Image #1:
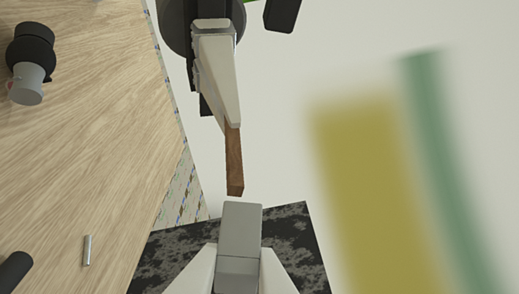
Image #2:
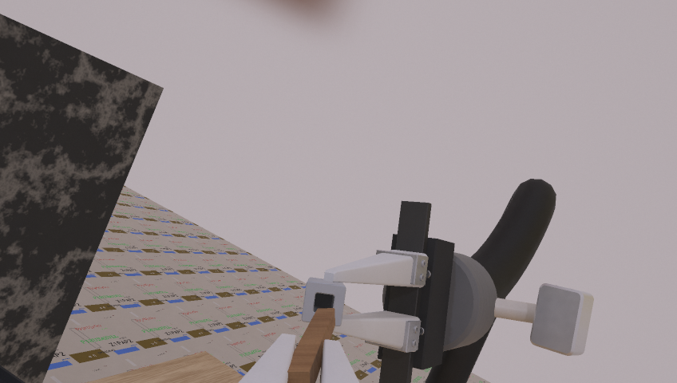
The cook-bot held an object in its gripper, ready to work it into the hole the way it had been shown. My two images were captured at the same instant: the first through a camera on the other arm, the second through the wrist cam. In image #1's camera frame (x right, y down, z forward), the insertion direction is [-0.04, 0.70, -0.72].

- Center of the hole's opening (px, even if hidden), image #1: (242, 213)
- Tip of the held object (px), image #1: (235, 191)
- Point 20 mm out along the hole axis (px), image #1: (245, 179)
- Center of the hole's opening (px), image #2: (323, 303)
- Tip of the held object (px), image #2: (326, 317)
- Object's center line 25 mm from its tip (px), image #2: (318, 333)
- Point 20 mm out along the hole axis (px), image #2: (323, 308)
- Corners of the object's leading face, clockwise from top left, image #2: (317, 308), (334, 308), (335, 325), (317, 326)
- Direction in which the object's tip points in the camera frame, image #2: [0.08, 0.01, 1.00]
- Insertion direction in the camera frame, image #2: [-0.03, 0.12, 0.99]
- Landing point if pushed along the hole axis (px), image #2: (326, 313)
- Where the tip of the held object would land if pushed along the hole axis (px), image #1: (233, 210)

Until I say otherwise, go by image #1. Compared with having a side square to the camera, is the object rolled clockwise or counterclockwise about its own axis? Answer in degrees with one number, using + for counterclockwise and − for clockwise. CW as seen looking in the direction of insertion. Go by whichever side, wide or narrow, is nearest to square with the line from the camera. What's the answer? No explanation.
14.6

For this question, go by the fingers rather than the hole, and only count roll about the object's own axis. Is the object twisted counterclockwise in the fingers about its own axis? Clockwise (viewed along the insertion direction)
Yes

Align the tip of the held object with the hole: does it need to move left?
No

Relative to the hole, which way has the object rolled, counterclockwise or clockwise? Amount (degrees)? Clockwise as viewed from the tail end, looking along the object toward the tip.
9.6° counterclockwise

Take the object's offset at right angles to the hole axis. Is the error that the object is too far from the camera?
No

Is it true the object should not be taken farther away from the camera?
No

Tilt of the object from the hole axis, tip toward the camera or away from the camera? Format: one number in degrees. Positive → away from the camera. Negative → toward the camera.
-5.5

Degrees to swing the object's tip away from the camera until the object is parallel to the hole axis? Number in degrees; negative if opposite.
5.5

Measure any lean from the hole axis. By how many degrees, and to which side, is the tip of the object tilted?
7.0° to the right

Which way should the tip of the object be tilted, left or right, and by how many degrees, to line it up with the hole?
Left, 7.0 degrees

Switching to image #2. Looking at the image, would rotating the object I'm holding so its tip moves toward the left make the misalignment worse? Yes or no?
No

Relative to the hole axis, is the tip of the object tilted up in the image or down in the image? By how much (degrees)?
6.3° up

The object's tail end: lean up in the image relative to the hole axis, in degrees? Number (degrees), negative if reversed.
-6.3
